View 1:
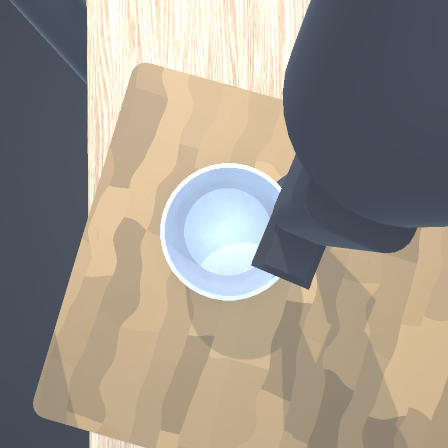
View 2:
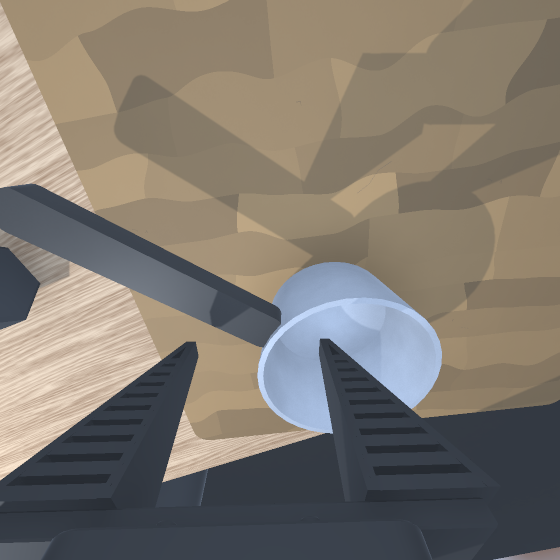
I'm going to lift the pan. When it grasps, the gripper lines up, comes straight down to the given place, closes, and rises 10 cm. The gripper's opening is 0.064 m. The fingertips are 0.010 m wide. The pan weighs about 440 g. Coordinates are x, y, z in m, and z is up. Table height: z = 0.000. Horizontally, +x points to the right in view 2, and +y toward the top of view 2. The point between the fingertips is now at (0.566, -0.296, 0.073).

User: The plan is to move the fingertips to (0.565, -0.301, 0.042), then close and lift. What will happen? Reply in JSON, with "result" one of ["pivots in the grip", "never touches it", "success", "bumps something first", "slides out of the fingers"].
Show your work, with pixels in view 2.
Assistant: Open fingertips: (210, 321) and (310, 319)
Their height above the table: 0.042 m
Way in: clear.
The fingers overlap it by 0.022 m from their tips.
Width at the pads: 0.021 m
Once gripped, the pads press on it about 20° from head-on.
Weight: about 440 g
Center of mass: (323, 331), 0.047 m horizontally from the middle of where it's gripped
That's more twist than the pads can resist.
Answer: {"result": "pivots in the grip"}

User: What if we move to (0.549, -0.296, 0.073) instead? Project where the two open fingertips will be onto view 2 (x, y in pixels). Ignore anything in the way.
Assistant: (165, 349) and (287, 346)

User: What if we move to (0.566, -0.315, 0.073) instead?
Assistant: (202, 375) and (316, 372)

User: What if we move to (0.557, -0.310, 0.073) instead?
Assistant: (185, 368) and (302, 366)

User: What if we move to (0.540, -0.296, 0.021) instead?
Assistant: (179, 298) and (270, 296)
